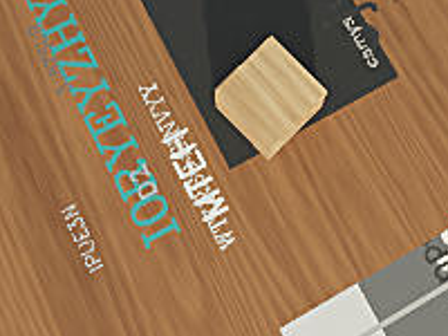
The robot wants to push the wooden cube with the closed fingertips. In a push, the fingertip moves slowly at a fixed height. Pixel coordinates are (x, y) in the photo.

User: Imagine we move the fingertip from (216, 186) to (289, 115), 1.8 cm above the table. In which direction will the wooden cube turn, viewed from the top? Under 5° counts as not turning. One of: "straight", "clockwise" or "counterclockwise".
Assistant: counterclockwise
